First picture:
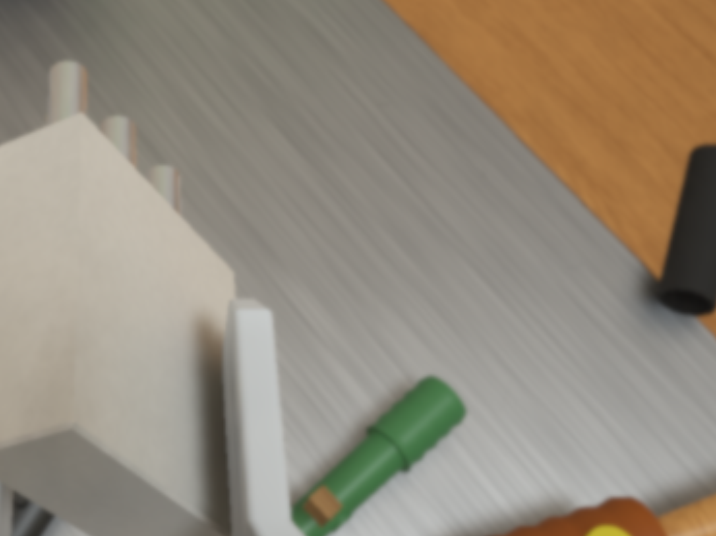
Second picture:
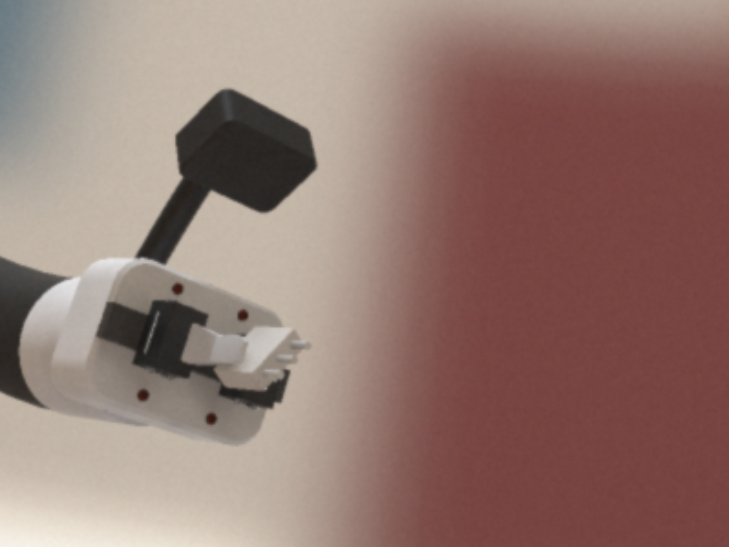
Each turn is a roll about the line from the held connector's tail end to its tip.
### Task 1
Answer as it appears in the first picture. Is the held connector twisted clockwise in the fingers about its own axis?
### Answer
No
